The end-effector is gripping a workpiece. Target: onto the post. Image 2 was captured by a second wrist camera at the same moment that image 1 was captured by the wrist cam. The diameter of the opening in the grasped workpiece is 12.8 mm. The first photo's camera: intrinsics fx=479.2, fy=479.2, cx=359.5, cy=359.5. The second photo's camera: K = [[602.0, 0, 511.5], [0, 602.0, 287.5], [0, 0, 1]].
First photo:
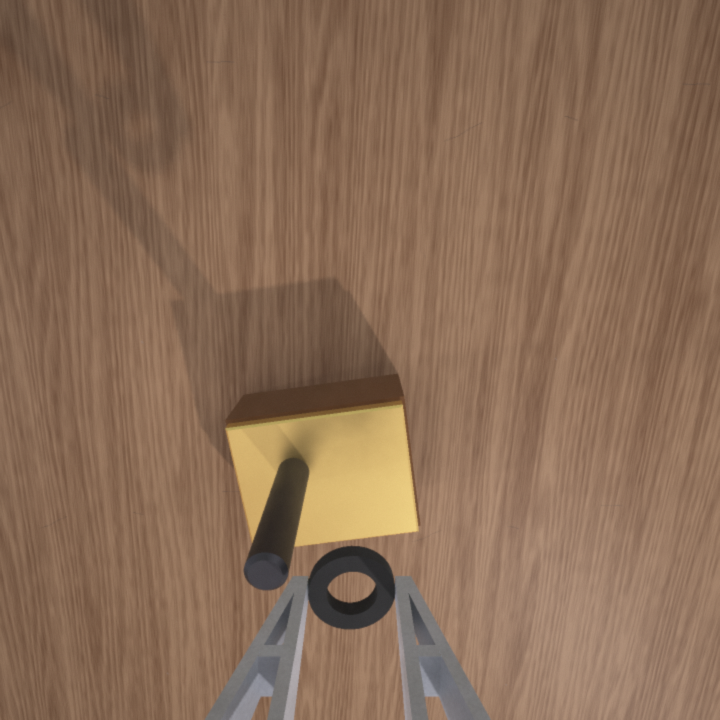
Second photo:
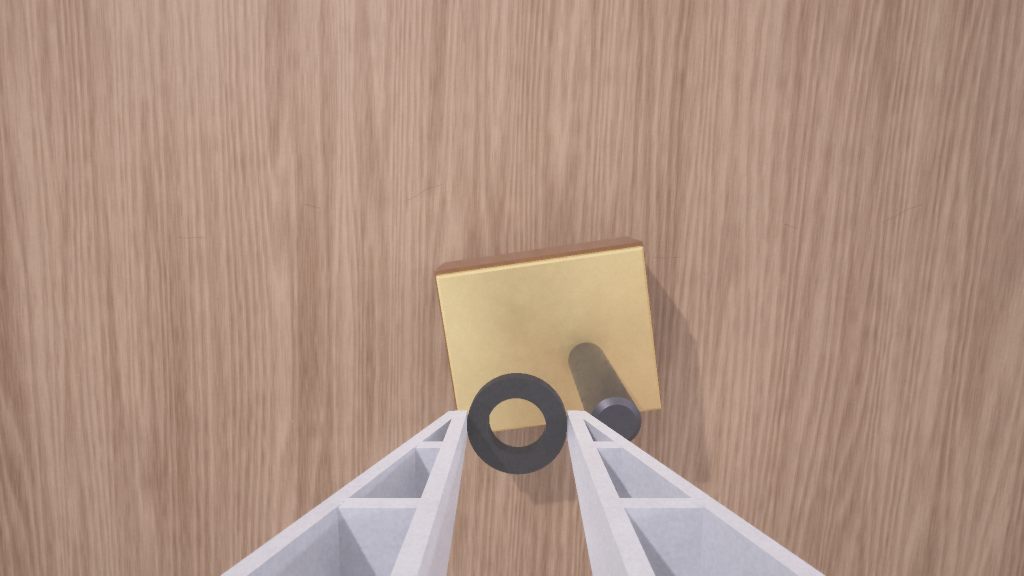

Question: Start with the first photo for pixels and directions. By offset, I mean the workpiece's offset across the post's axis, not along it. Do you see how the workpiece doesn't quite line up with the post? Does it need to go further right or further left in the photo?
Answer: It needs to go further left.

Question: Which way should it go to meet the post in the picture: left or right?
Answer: Left

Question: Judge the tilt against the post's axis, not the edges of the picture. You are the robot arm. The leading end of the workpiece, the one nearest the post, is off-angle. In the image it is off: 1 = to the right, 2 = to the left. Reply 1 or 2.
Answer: 2
